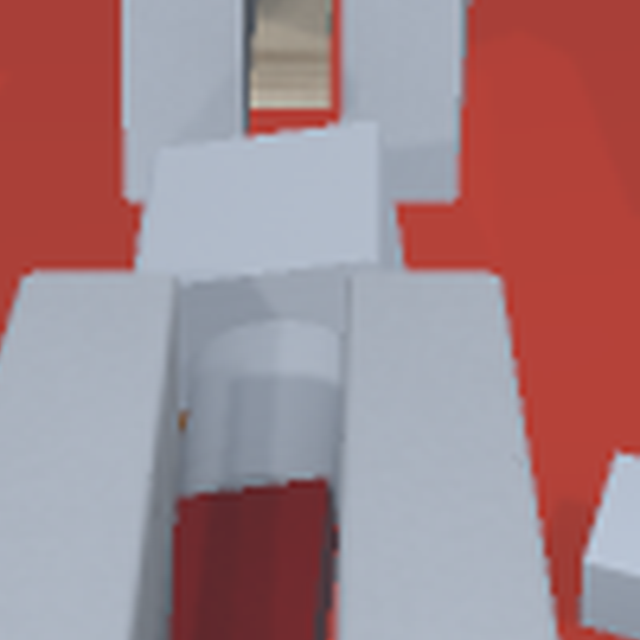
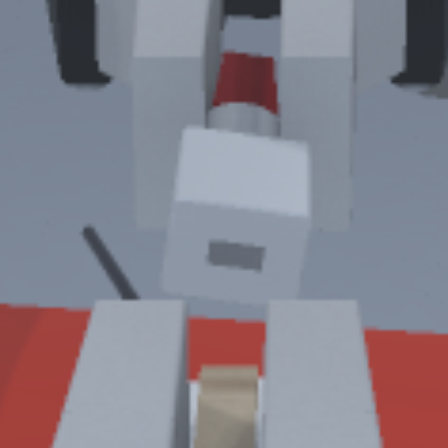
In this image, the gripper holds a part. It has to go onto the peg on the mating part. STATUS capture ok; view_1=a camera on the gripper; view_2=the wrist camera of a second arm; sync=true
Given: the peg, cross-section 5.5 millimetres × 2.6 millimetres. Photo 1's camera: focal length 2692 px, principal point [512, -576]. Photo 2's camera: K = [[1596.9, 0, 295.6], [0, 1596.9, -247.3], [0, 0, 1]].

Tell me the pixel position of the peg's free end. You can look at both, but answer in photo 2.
[229, 377]
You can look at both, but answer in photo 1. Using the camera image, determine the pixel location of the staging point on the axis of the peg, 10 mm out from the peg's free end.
[283, 170]
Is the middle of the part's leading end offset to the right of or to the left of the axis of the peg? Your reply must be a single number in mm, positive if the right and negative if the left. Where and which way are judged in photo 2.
-0.1
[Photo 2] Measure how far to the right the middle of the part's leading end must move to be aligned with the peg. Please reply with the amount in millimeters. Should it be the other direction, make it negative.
0.1
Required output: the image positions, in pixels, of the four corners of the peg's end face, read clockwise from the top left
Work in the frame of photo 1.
[250, 76], [328, 76], [328, 107], [250, 107]
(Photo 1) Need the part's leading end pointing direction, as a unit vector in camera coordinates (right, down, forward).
[-0.04, -0.29, 0.95]
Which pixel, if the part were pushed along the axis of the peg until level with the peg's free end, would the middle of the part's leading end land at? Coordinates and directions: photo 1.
[289, 69]
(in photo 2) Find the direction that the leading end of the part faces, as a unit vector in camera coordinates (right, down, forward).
[0.00, 0.27, -0.96]
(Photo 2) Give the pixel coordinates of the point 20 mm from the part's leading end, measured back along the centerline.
[241, 159]
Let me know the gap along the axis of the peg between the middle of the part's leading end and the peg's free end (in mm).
17.9 mm
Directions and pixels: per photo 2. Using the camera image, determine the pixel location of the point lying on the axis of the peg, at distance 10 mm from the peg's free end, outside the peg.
[233, 315]
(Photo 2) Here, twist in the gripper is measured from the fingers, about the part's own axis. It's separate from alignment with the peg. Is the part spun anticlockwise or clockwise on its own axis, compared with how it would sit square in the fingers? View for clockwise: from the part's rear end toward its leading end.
anticlockwise
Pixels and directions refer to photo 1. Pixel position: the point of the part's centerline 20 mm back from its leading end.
[265, 411]
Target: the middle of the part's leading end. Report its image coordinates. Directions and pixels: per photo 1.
[279, 212]
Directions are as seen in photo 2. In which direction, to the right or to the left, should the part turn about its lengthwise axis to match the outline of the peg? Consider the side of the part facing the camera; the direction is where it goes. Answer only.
left
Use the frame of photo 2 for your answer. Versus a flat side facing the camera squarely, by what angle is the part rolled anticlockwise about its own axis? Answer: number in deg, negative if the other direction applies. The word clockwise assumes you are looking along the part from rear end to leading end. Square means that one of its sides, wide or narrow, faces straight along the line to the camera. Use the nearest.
5
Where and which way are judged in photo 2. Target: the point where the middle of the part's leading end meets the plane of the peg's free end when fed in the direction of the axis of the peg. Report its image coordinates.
[229, 361]
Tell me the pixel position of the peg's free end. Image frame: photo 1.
[289, 92]
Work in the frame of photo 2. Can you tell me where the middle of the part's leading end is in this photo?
[235, 255]
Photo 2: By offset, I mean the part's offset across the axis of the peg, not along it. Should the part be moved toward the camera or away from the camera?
away from the camera
